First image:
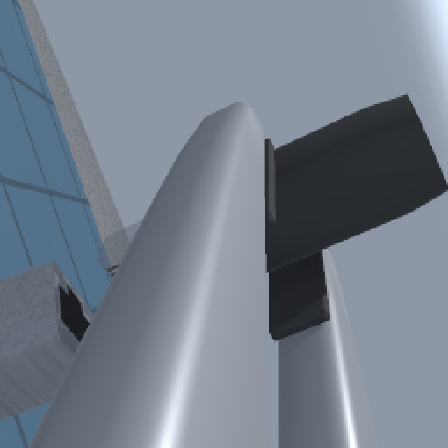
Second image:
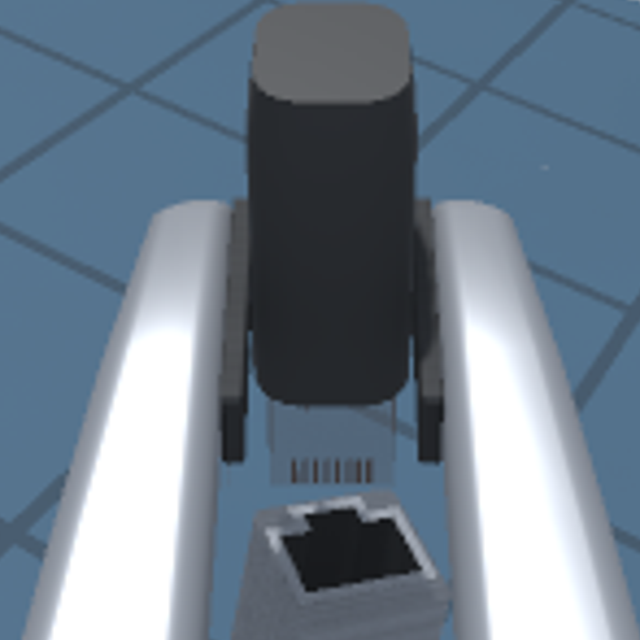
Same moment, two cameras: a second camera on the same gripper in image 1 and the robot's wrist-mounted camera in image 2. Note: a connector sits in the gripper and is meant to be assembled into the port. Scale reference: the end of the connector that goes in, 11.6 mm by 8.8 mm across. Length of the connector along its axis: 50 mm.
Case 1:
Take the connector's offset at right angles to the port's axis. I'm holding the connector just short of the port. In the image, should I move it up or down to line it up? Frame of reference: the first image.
down

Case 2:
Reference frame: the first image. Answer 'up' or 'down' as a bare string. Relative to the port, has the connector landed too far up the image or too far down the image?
up

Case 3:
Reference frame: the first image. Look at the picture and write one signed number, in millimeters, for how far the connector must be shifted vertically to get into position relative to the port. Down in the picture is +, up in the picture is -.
+4 mm

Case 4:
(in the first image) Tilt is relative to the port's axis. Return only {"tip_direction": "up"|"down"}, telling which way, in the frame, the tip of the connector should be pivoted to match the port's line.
{"tip_direction": "up"}

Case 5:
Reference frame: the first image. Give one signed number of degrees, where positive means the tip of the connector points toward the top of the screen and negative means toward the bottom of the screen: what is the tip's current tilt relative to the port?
-3.5

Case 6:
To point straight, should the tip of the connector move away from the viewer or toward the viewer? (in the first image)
toward

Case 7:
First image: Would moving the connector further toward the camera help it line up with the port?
Yes

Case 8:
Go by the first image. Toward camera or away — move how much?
1 mm toward the camera.

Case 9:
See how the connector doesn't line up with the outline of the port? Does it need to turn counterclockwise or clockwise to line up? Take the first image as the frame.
counterclockwise

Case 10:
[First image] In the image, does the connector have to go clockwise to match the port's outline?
No.
